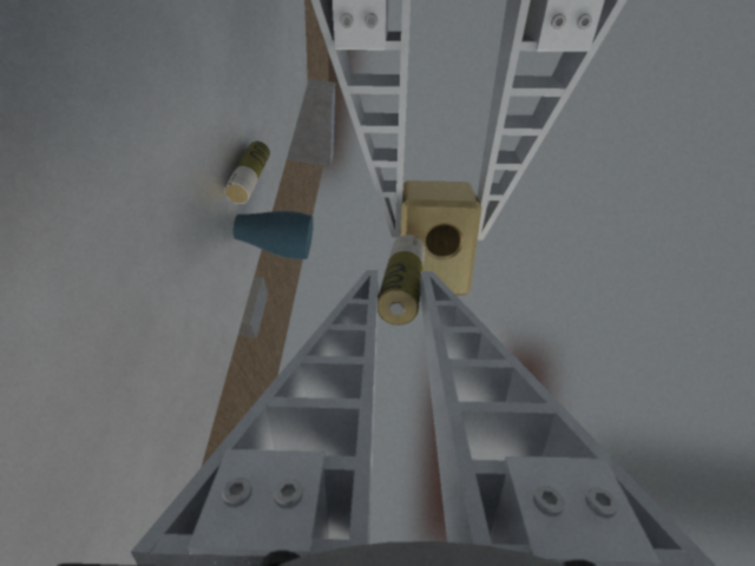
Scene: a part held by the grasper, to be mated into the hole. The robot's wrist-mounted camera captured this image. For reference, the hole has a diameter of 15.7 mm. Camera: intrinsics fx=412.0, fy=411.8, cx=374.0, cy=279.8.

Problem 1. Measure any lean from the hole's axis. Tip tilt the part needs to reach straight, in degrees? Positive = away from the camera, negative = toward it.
-2.7°
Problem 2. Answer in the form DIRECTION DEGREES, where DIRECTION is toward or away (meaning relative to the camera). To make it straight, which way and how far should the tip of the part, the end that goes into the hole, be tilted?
toward 2.7
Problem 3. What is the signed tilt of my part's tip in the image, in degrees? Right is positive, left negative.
4.3°
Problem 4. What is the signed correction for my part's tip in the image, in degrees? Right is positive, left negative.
-4.3°
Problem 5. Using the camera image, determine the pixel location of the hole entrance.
(443, 242)
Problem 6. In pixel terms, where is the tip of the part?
(408, 249)
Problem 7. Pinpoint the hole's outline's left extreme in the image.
(425, 244)
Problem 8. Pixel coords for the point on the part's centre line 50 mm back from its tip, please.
(397, 307)
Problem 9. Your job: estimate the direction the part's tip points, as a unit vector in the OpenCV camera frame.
[0.15, -0.45, 0.88]
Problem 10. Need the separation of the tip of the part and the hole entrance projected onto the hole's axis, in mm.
6.9 mm
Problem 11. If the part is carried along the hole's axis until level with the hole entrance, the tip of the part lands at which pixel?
(408, 243)
